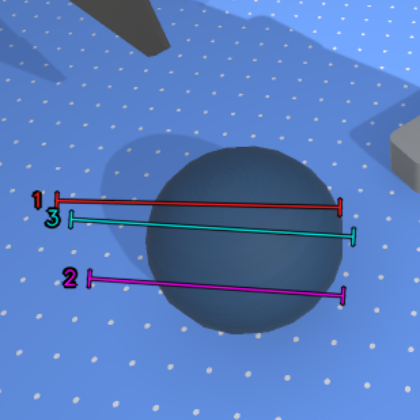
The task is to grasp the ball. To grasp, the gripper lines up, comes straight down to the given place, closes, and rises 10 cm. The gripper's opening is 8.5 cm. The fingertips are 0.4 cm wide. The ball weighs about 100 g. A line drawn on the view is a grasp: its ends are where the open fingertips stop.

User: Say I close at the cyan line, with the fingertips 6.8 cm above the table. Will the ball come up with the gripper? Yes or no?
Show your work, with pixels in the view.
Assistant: Open fingertips: (71, 219) and (353, 236)
Way in: clear.
Between the pads: nothing. They close 0.3 cm short of it.
Answer: No
